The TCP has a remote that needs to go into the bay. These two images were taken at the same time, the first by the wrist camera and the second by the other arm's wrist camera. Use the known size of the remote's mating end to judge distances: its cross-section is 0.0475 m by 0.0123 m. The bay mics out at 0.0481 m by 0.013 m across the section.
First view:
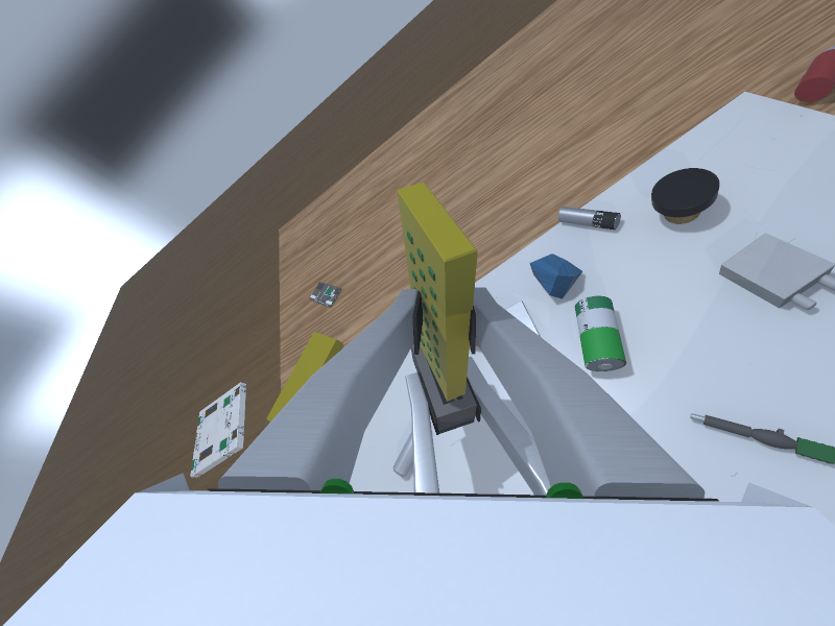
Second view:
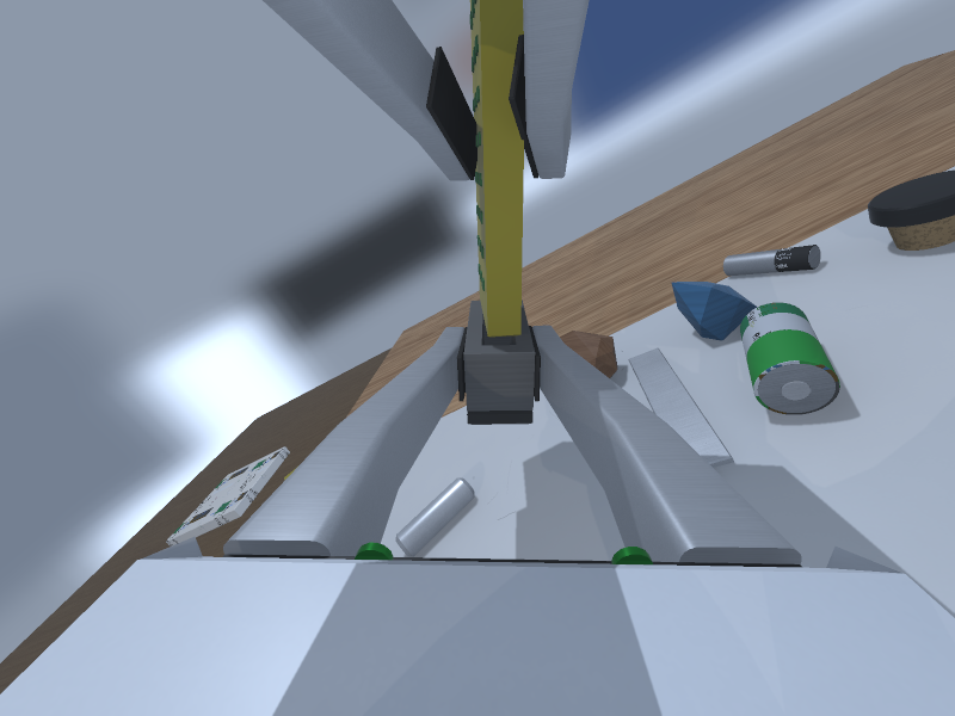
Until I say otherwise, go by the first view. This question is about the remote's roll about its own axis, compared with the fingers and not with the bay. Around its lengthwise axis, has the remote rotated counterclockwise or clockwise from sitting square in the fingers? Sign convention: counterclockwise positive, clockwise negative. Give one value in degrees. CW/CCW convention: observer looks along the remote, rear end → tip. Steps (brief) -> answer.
Across its tip, its midline runs from (432, 369) to (448, 363)
Square in the fingers, that would run from (431, 366) to (448, 366)
So it's rolled about 24° counterclockwise
Answer: 24
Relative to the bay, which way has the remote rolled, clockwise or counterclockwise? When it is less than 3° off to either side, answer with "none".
Counterclockwise
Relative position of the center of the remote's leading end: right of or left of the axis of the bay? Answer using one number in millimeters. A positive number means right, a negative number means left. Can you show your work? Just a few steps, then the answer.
Tip at (440, 366), bay at (440, 368)
Gap along the axis ≈ 3.2 mm
Pushed straight in, it lands at (440, 368)
Its miss has a component of 0.0 px left
Scale that way ≈ 1.52 px/mm
Offset = 0.0 / 1.52 = 0.0 mm
Answer: 0.0
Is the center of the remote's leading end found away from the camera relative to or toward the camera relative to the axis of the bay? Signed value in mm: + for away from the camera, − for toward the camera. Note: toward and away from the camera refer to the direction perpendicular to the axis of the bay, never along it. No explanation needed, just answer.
0.0
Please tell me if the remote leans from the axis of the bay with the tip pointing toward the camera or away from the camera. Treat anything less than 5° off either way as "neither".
neither
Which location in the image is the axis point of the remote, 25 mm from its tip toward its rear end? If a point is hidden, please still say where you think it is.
(439, 346)
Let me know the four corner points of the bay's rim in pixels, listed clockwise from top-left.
(420, 342), (437, 337), (463, 398), (443, 404)
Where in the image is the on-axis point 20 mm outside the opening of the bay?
(439, 353)
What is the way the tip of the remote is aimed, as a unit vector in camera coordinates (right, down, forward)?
[0.08, 0.61, 0.79]
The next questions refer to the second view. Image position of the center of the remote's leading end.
(497, 314)
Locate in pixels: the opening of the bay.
(497, 321)
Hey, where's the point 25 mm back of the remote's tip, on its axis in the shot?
(497, 255)
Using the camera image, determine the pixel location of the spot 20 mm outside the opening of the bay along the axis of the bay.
(497, 275)
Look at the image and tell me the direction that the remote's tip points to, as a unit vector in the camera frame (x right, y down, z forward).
[0.03, 0.89, 0.45]
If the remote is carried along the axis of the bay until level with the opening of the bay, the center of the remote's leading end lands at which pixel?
(497, 321)
